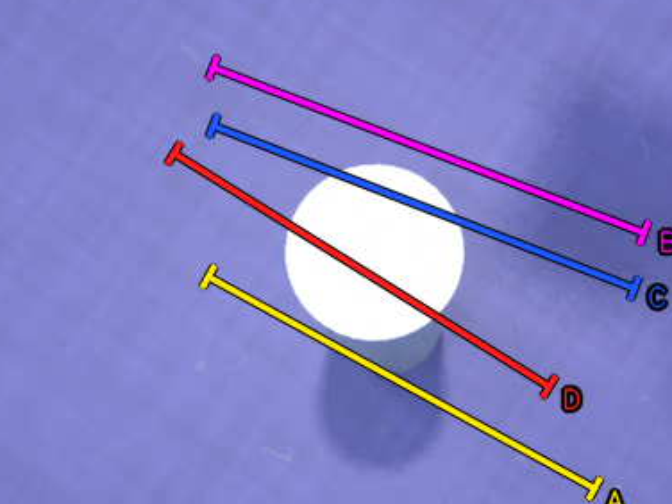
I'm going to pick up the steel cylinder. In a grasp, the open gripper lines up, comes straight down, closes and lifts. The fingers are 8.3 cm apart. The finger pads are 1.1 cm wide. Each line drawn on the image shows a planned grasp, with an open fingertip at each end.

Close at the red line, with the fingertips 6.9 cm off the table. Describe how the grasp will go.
It's held firmly, and lifts cleanly.
